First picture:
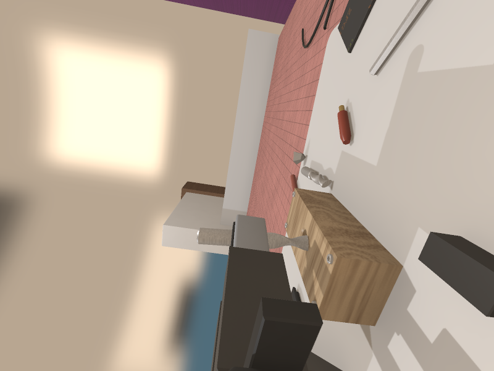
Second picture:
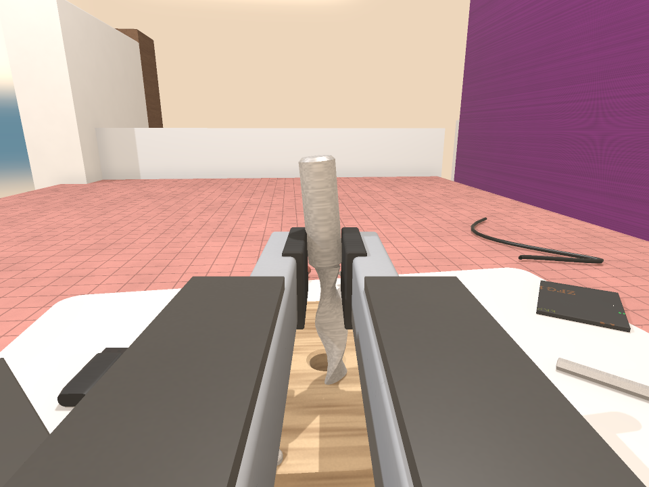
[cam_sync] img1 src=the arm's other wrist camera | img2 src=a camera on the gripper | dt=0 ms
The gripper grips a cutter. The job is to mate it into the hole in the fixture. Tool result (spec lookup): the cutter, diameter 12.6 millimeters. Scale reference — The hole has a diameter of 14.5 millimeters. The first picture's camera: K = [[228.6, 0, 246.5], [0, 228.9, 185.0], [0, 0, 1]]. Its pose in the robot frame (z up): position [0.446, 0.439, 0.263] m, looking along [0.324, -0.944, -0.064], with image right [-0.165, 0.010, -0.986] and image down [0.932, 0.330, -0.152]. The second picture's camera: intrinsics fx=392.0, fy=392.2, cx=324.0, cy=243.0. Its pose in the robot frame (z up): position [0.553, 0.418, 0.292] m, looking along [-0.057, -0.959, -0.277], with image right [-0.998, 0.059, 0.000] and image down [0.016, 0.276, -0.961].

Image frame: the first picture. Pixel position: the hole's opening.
(303, 237)

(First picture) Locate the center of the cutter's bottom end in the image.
(307, 243)

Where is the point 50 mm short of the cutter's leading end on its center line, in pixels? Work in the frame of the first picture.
(244, 238)

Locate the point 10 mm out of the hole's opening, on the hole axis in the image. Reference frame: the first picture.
(291, 235)

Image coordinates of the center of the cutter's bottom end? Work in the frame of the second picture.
(336, 376)

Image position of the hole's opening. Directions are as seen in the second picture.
(326, 359)

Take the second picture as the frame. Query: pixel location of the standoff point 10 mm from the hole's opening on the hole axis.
(326, 338)

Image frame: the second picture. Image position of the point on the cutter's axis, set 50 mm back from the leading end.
(325, 258)

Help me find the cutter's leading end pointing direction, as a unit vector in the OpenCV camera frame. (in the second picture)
[0.08, 0.96, 0.28]

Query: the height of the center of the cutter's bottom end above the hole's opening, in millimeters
1 mm

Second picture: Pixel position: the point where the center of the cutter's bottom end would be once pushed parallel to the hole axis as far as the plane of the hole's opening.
(336, 377)

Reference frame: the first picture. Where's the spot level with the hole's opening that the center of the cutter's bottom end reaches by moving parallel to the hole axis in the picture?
(308, 243)

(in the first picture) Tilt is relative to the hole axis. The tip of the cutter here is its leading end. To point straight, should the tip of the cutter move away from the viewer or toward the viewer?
away

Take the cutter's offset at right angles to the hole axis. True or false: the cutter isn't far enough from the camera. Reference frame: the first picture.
True

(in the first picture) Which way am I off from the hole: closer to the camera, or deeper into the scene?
Closer to the camera.
